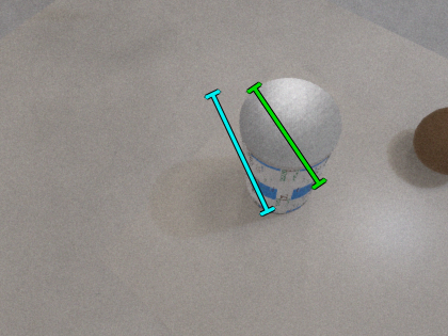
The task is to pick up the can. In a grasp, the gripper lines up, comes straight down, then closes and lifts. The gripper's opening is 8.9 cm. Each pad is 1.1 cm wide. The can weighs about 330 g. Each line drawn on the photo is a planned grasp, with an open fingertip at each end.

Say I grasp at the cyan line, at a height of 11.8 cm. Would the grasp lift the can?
No.
